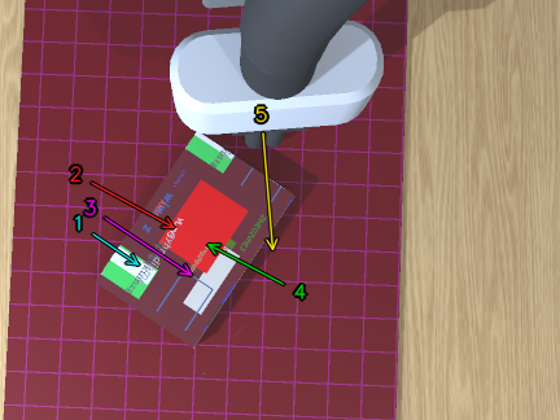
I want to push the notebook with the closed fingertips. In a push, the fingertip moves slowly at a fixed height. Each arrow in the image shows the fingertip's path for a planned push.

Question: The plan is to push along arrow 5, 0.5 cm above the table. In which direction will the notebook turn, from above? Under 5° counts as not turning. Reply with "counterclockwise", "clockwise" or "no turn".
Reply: clockwise

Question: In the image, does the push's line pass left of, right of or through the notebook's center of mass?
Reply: Right of it

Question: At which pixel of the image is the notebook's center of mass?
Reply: (195, 239)

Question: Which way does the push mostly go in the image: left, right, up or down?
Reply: down

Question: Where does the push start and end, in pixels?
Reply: From (263, 132) to (272, 249)
